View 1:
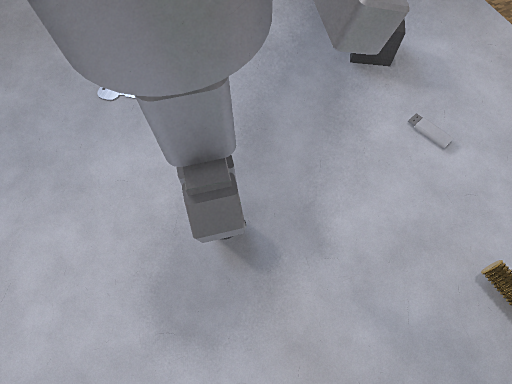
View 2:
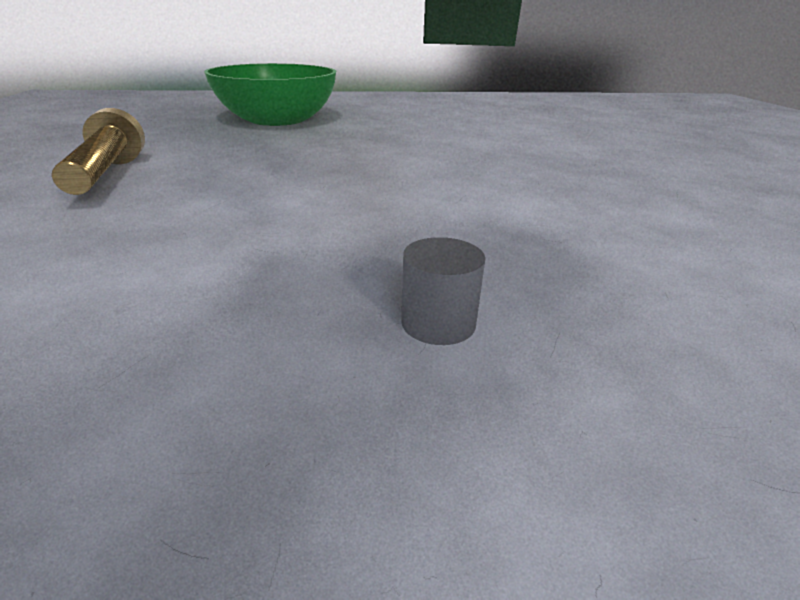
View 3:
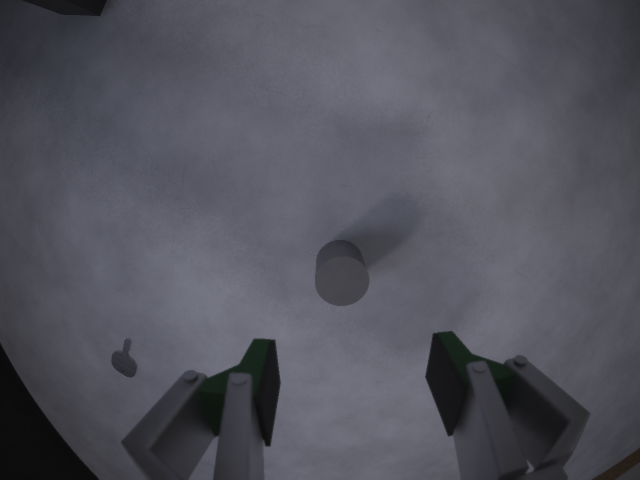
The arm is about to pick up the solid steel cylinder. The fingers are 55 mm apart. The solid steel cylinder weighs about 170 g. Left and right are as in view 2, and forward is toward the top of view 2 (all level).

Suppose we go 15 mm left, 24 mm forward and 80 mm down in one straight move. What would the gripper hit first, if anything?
The solid steel cylinder
